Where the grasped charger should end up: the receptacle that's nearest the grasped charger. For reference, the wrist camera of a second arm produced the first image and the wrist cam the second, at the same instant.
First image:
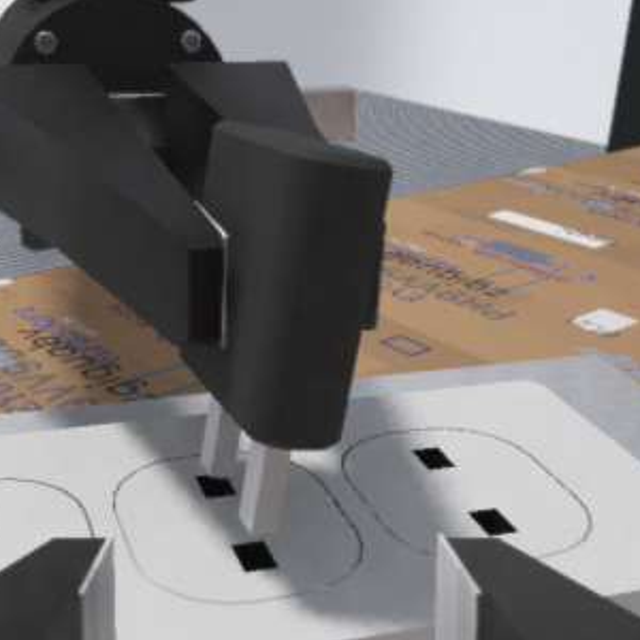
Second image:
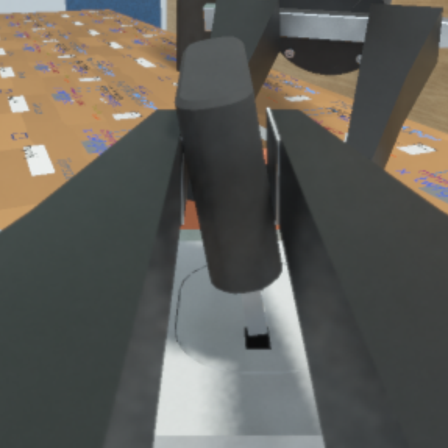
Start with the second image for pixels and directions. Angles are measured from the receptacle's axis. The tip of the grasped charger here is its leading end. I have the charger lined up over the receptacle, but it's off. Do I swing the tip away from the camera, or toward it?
Toward the camera.

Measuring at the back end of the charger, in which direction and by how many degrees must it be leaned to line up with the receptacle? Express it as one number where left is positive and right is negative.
-9.4°
